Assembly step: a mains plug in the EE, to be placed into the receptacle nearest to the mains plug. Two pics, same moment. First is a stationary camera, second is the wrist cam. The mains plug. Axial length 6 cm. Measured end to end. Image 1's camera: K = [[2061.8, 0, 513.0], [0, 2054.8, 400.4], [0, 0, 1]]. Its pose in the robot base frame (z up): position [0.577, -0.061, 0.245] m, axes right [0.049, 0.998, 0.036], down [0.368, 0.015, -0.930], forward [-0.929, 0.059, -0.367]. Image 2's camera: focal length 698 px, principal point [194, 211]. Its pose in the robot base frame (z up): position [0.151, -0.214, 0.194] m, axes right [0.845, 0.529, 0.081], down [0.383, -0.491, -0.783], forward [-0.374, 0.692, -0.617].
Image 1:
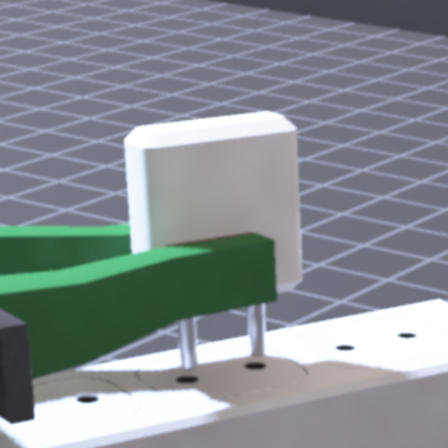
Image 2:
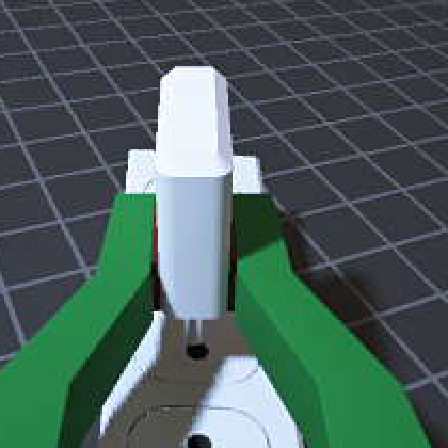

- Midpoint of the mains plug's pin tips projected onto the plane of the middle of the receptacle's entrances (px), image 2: [193, 318]
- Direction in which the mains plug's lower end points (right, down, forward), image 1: [0.01, 0.95, 0.30]
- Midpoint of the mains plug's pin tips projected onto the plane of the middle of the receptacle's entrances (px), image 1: [224, 370]
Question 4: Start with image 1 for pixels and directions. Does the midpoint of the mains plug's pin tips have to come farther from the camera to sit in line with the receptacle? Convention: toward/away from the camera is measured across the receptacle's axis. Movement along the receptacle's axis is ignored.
No
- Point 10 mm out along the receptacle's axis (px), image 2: [199, 294]
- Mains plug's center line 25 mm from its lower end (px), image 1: [218, 263]
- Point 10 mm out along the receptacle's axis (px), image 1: [220, 334]
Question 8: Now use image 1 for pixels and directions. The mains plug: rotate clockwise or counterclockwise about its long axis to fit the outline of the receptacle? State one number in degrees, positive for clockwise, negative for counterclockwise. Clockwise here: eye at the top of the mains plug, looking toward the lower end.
-1
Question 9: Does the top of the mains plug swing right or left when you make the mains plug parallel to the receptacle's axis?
Right
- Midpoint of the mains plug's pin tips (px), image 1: [224, 360]
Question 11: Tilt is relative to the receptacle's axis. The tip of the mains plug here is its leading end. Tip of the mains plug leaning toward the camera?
Yes
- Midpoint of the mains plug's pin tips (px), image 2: [194, 311]
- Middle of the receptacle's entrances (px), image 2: [196, 322]
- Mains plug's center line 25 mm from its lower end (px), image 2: [194, 237]
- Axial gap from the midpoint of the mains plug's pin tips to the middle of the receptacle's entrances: 3 mm
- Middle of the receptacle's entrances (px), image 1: [221, 372]
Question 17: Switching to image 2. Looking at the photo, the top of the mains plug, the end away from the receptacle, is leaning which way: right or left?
left
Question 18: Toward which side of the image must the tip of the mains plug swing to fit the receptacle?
Left
